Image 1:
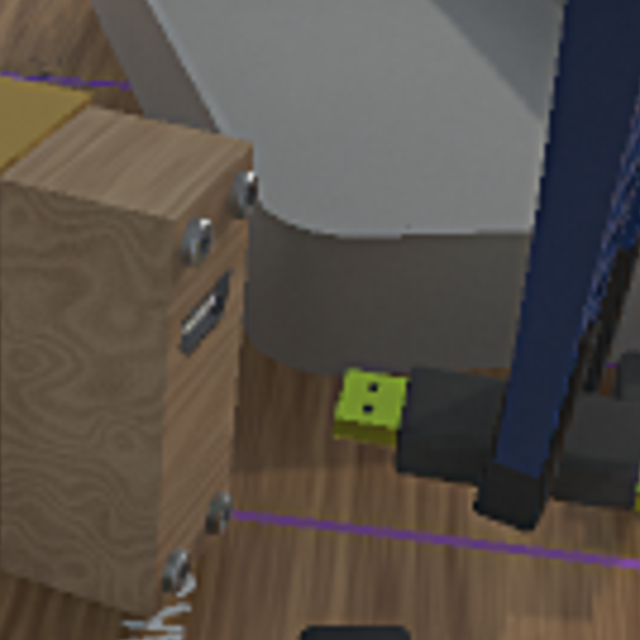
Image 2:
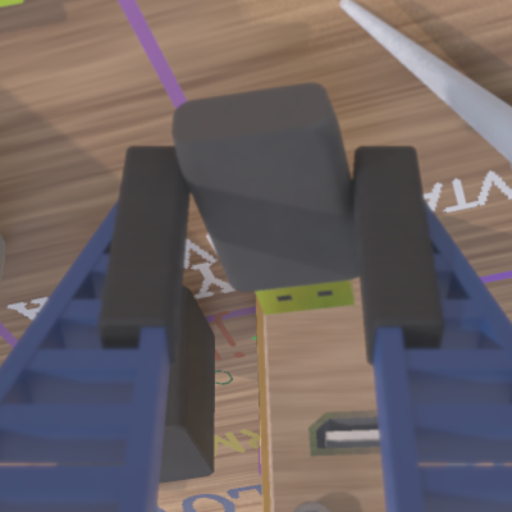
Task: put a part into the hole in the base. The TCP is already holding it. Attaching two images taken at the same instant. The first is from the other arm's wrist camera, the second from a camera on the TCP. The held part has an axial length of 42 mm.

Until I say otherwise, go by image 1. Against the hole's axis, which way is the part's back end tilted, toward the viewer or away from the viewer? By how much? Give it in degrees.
away, 10 deg
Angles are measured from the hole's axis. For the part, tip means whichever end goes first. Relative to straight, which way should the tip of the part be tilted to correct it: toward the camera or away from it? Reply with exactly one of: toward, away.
away
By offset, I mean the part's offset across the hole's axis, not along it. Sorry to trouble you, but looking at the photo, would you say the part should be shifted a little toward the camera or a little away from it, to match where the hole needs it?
toward
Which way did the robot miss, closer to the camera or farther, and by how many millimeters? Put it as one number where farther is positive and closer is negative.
+14.0 mm
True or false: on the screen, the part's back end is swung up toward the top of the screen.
True
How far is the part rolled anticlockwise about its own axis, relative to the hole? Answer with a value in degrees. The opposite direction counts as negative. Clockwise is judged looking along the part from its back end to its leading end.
-2
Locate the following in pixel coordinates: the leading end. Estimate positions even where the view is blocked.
[339, 406]
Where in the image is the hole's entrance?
[205, 316]
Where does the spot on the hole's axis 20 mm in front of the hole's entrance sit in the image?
[344, 354]
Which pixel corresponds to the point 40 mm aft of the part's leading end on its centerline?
[621, 454]
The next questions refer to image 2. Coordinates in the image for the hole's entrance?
[361, 432]
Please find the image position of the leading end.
[309, 298]
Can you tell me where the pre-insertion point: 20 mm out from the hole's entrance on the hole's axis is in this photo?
[371, 366]
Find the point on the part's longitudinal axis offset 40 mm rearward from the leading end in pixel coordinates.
[252, 124]
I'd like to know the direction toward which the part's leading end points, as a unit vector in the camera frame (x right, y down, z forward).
[0.20, 0.67, 0.72]
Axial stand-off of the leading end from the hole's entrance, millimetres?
17.8 mm
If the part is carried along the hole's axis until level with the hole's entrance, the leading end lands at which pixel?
[306, 358]
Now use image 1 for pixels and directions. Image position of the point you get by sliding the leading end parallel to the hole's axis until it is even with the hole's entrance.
[222, 373]
